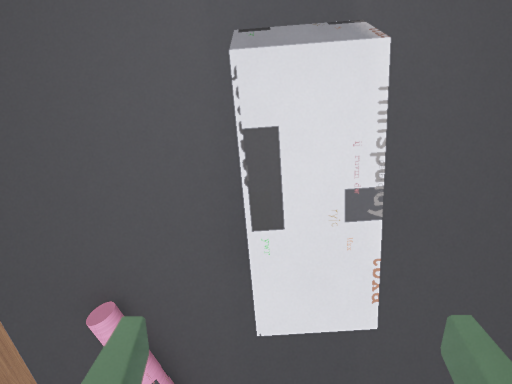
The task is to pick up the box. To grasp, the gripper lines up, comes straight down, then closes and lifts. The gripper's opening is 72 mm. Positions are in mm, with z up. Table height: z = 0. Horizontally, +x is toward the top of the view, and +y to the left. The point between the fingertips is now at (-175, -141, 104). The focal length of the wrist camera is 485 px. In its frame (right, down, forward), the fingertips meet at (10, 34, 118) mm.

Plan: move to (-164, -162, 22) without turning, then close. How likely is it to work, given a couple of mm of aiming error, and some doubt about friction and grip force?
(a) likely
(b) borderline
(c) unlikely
b

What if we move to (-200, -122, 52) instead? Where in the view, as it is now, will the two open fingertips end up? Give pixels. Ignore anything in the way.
(129, 284) and (328, 283)

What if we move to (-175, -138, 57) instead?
(164, 233) and (383, 232)

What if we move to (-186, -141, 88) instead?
(162, 323) and (417, 322)
